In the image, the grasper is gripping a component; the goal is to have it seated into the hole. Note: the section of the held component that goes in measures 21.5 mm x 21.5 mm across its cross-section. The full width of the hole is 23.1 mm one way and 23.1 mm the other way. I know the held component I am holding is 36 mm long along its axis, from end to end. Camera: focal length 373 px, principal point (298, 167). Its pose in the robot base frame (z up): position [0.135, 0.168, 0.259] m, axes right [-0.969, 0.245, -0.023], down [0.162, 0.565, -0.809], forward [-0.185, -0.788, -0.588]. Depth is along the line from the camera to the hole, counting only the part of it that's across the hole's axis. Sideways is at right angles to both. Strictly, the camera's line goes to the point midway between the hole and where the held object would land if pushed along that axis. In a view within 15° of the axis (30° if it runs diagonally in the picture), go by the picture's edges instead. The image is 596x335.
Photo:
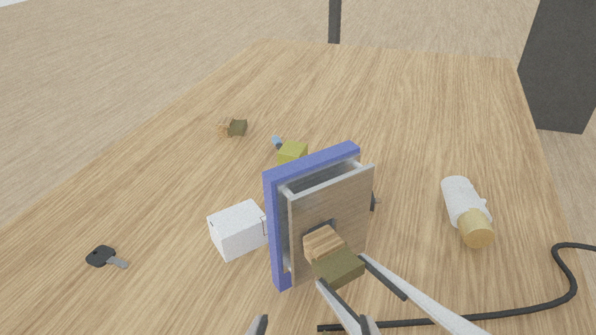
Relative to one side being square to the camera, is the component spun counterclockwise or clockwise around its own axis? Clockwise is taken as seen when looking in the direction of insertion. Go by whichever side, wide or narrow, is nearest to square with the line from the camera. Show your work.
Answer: Across its leading end, its midline runs from (303, 246) to (328, 233)
Square to the camera, that would run from (304, 249) to (327, 230)
So it's rolled about 21° clockwise
So: Clockwise

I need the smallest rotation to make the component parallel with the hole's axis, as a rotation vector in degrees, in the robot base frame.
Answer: [2, 0, 2]

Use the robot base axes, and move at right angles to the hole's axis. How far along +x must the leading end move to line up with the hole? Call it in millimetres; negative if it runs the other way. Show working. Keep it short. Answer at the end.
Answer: Move right ≈ 4.6 mm, along [-0.84, -0.26, 0.47]
Move farther from the camera ≈ 2.7 mm, along [-0.45, -0.14, -0.88]
x: 4.6 × -0.84 + 2.7 × -0.45 = -5.1 mm
So: -5.1

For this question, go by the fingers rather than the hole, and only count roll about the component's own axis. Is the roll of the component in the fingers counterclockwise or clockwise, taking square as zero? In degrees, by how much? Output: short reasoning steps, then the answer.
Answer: Across its leading end, its midline runs from (303, 246) to (328, 233)
Square in the fingers, that would run from (303, 246) to (328, 233)
So it's rolled about 0°
So: 0°

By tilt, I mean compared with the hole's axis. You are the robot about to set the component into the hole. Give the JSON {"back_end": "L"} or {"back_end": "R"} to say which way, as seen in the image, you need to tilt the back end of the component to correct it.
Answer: {"back_end": "R"}

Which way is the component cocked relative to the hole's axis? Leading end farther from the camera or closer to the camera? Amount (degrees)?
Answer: 1° closer

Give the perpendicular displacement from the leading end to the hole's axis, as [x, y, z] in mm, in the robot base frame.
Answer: [-5.1, -1.6, -0.2]

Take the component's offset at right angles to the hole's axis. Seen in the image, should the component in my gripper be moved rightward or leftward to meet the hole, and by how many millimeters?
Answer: Rightward, 4.6 mm

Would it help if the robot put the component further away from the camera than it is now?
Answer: Yes

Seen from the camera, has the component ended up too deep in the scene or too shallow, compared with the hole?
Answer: Too shallow

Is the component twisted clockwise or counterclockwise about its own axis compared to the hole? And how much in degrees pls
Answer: 5° counterclockwise
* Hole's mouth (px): (321, 235)
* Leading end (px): (316, 240)
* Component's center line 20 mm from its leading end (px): (332, 260)
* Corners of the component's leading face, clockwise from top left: (302, 236), (328, 223), (329, 242), (304, 255)
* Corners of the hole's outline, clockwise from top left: (307, 230), (335, 217), (334, 240), (307, 254)
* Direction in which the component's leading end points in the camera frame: [-0.50, -0.52, 0.69]
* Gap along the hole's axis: 1.3 mm
